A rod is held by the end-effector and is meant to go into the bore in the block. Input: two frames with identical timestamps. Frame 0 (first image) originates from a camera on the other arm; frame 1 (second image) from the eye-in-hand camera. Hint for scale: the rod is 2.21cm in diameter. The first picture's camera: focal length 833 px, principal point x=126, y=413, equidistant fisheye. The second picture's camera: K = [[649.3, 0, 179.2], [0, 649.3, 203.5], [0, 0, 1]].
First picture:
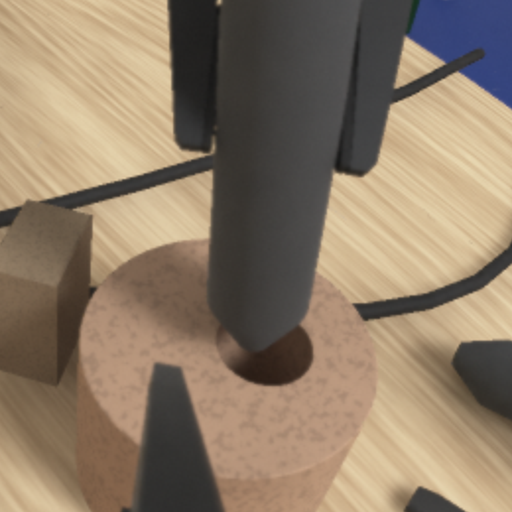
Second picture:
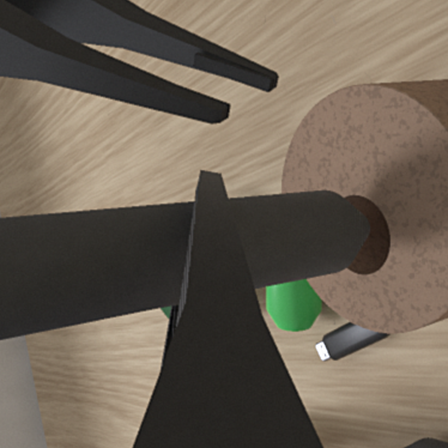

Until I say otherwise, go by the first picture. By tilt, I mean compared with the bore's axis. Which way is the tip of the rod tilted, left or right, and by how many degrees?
Right, 6 degrees
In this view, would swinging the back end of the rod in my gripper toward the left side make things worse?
Yes
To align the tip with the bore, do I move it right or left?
Right
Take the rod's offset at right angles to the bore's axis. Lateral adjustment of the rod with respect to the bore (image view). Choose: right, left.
Right
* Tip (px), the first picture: x=252, y=338
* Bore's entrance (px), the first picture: x=265, y=345
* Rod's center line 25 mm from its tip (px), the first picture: x=263, y=257
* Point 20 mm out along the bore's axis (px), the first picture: x=283, y=285
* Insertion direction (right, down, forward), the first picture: [-0.06, 0.56, 0.83]
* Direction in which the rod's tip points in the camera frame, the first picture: [0.03, 0.59, 0.81]
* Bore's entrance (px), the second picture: x=357, y=234
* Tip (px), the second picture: x=358, y=227
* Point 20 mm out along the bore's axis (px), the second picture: x=305, y=247
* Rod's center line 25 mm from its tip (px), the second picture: x=295, y=236
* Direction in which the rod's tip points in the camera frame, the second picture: [0.80, -0.07, 0.59]
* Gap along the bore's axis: 1 mm
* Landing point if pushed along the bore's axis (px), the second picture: x=362, y=226
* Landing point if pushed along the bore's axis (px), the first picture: x=251, y=342
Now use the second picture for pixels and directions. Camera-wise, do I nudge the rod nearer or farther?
farther
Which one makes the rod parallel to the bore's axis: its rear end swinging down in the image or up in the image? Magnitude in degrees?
3° down
